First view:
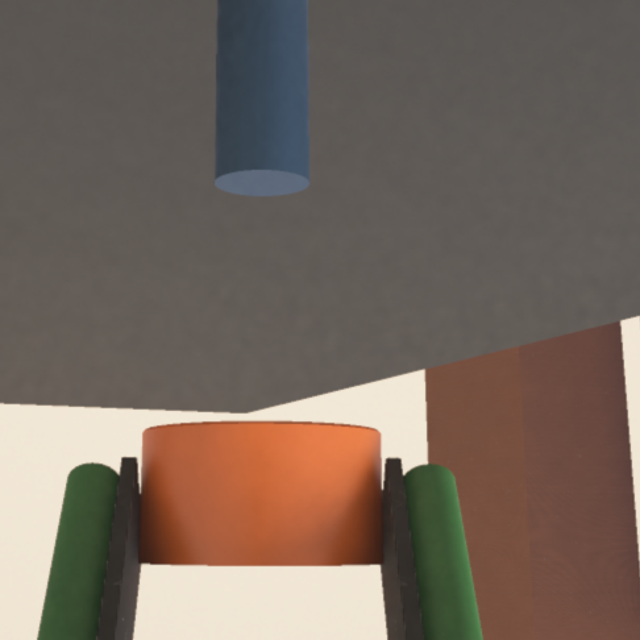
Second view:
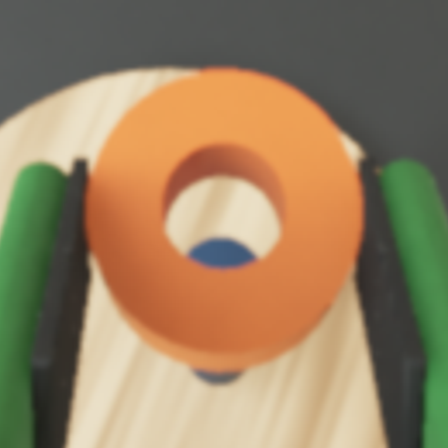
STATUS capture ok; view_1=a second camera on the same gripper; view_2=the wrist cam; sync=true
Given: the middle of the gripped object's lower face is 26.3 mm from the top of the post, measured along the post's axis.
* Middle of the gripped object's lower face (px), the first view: (261, 431)
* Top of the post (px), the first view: (261, 183)
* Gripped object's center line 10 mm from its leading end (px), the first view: (261, 532)
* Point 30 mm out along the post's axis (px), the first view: (260, 468)
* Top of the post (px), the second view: (221, 282)
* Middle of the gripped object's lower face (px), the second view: (222, 235)
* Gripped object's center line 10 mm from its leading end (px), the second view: (223, 212)
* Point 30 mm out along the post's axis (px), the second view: (223, 227)
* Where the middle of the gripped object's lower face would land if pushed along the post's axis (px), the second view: (220, 282)
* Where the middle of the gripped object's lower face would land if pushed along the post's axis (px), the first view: (262, 183)
